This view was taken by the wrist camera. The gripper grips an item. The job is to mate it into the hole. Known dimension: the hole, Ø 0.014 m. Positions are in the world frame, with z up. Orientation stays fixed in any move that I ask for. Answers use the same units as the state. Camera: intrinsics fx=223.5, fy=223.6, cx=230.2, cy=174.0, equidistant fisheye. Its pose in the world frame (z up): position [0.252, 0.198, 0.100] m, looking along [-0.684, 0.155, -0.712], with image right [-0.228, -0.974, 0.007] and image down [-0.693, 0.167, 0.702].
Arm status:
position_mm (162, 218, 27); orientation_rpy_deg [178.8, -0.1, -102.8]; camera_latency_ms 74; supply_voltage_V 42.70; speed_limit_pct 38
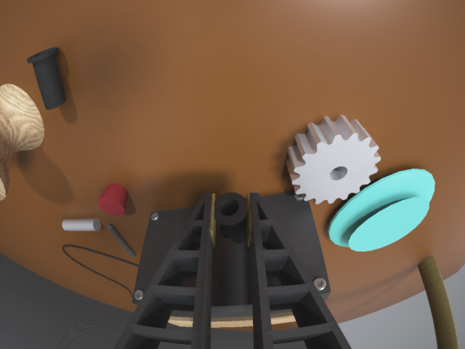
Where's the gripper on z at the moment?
27 mm
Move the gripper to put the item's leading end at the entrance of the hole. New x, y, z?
(155, 225, 17)
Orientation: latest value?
[178.8, -0.1, -102.8]
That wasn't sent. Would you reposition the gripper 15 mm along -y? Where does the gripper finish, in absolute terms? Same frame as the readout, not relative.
(162, 203, 27)
